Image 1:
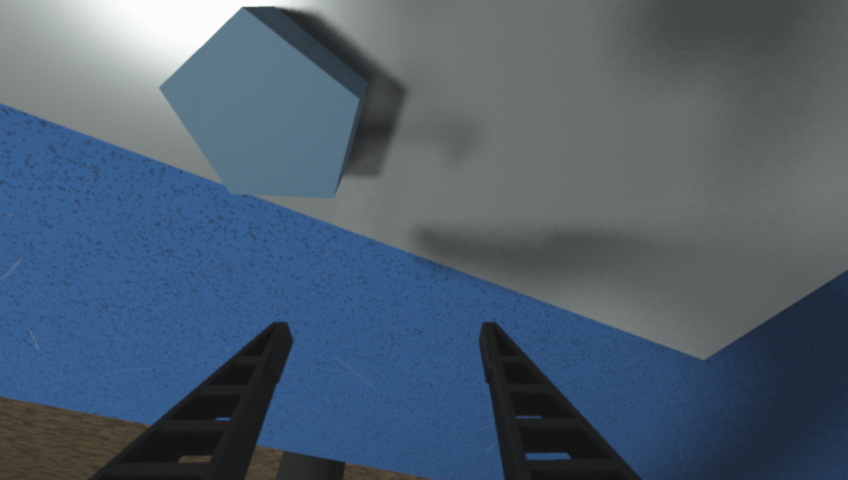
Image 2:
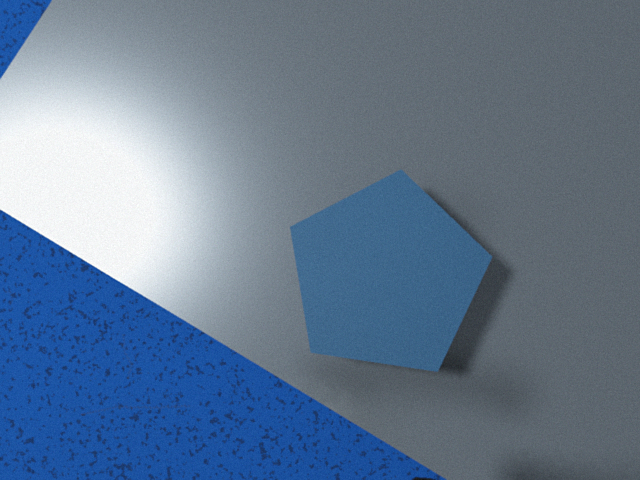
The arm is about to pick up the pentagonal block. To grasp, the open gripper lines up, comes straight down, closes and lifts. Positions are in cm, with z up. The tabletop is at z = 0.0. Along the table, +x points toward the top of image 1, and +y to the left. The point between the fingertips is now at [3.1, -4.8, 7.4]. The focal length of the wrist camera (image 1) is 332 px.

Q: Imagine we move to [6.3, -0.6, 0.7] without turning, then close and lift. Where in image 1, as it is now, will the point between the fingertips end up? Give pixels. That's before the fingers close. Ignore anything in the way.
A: [298, 161]

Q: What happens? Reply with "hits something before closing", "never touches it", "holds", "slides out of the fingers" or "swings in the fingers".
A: holds

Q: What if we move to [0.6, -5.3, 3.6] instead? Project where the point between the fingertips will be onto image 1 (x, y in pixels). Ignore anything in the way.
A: [406, 301]

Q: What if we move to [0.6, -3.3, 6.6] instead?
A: [352, 355]
